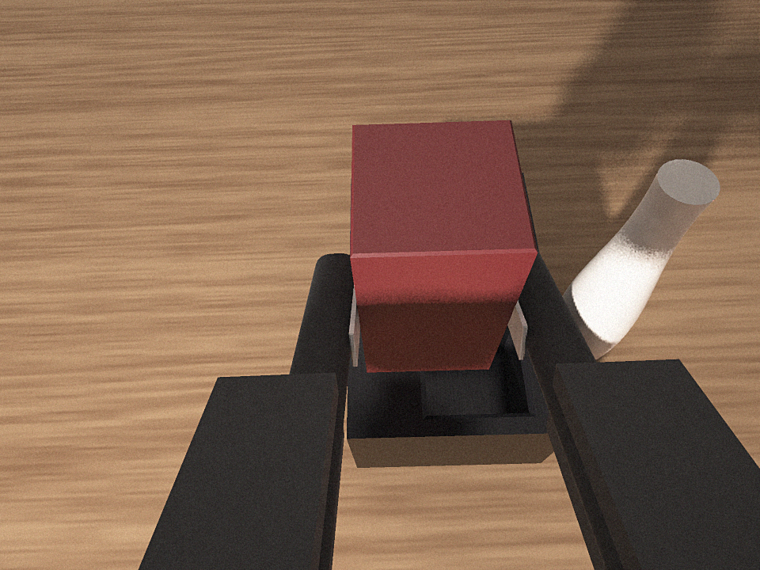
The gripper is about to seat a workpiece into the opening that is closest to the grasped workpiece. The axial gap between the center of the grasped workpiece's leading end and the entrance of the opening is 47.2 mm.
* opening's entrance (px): [473, 364]
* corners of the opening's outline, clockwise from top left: [422, 322], [515, 319], [530, 411], [427, 414]
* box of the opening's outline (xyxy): [422, 319, 530, 414]
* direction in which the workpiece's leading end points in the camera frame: [0.02, 0.49, 0.87]
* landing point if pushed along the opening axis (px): [419, 371]

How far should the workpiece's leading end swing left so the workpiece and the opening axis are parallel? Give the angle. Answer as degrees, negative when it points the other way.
0

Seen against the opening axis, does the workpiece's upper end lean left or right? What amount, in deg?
0°

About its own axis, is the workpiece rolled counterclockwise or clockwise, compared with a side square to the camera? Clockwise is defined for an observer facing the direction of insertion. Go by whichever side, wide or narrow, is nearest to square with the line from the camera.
counterclockwise

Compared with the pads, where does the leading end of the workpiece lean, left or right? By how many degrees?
left, 2°

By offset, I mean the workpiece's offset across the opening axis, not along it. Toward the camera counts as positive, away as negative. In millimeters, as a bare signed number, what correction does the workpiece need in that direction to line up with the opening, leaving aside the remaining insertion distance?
-7.8
